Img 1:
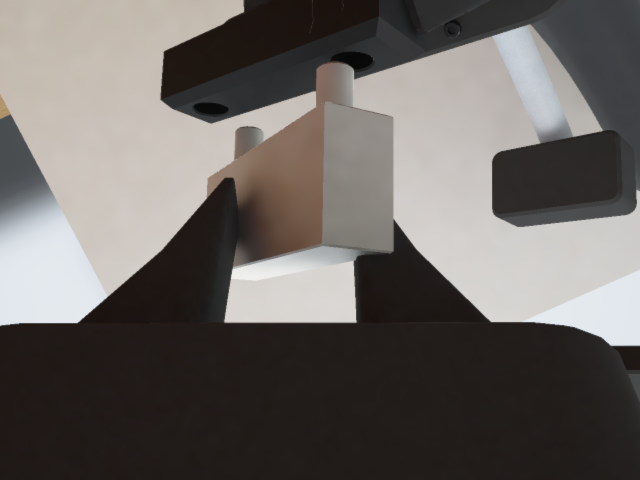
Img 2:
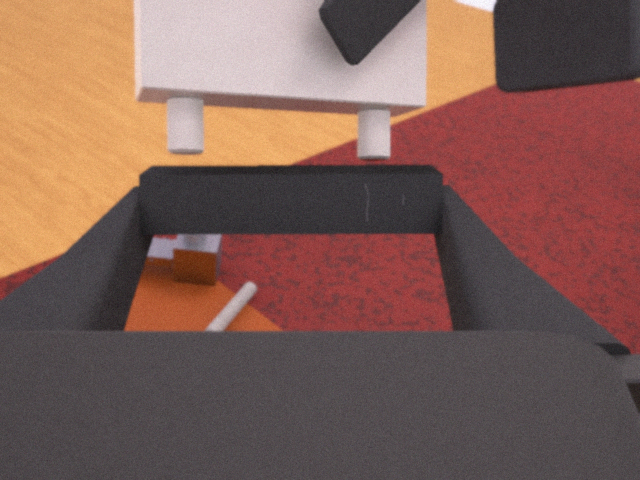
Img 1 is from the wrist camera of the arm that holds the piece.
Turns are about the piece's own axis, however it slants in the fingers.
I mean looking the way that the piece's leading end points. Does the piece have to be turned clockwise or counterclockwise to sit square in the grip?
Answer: Counterclockwise
